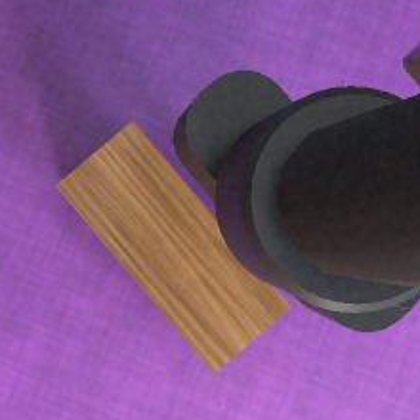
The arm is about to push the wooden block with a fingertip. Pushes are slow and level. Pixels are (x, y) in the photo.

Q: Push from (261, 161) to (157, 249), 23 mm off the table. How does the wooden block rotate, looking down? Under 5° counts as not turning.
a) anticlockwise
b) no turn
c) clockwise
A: b
